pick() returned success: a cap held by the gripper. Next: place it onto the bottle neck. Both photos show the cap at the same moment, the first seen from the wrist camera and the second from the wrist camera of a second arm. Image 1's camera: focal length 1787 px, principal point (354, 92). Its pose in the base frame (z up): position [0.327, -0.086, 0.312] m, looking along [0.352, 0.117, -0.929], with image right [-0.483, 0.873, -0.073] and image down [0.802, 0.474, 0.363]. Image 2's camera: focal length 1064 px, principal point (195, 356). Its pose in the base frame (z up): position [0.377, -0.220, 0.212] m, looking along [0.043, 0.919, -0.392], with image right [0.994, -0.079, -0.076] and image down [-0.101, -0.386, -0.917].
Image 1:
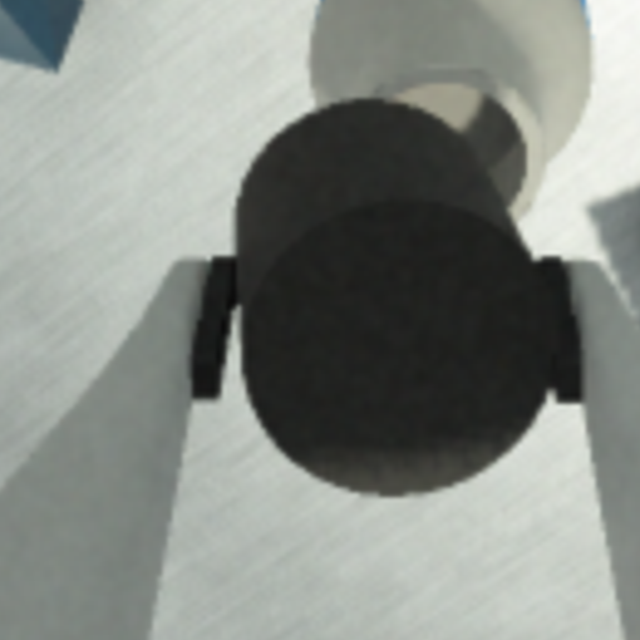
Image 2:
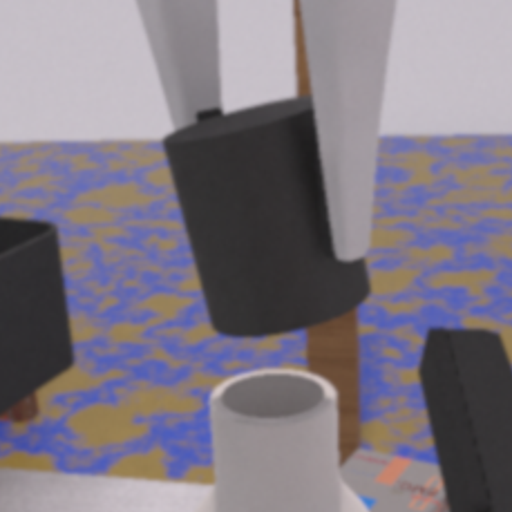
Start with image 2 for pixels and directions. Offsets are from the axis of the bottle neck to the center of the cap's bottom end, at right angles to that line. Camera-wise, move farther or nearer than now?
Farther
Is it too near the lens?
Yes
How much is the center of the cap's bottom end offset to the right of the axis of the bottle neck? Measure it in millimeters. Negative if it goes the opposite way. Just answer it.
3.8
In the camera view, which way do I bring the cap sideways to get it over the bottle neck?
To the left
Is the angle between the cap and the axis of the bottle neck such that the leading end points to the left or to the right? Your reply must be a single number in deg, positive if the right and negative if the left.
10
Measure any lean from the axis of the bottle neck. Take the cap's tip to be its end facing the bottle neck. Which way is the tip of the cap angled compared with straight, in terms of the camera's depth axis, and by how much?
Toward the camera, 4°
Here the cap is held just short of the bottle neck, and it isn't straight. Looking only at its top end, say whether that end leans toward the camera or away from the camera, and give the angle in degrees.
Away from the camera, 4°
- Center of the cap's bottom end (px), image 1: (366, 226)
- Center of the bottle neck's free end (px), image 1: (443, 160)
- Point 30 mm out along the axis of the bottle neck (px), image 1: (435, 286)
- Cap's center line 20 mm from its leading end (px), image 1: (386, 300)
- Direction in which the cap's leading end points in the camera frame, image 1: [-0.09, -0.26, 0.96]
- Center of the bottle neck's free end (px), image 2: (272, 394)
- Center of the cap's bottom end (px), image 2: (290, 306)
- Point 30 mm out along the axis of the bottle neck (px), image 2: (263, 231)
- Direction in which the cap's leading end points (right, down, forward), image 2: [0.25, 0.92, 0.31]
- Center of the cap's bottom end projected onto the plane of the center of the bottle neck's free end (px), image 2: (295, 409)
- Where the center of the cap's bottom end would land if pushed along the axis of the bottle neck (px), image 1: (377, 152)
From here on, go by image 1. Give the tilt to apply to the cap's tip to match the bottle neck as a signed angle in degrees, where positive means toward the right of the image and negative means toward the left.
+9°
